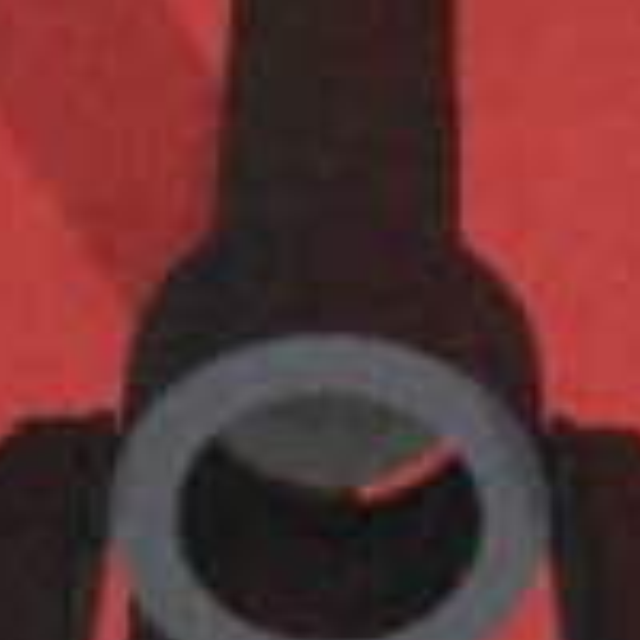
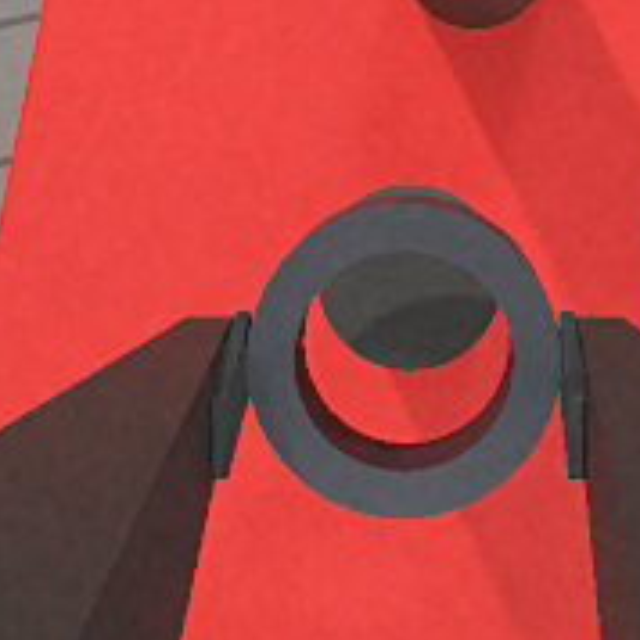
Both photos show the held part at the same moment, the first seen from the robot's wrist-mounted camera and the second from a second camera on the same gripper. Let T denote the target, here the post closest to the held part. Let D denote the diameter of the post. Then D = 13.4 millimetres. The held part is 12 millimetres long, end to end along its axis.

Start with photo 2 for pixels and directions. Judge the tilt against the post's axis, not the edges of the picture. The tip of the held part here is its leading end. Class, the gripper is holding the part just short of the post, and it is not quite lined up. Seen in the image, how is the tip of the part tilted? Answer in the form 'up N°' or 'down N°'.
up 3°
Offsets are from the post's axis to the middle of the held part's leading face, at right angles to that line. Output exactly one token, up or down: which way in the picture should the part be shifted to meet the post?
up
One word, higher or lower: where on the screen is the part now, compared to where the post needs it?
lower
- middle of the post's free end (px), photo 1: [332, 383]
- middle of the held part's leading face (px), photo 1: [333, 382]
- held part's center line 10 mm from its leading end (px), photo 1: [329, 499]
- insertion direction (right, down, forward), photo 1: [0.04, -0.59, 0.81]
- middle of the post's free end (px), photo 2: [410, 276]
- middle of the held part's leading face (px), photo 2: [406, 340]
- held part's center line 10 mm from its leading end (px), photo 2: [404, 357]
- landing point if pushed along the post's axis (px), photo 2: [408, 335]
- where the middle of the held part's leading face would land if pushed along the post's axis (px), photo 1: [335, 315]
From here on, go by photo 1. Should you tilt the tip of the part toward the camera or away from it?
toward
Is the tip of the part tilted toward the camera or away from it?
away
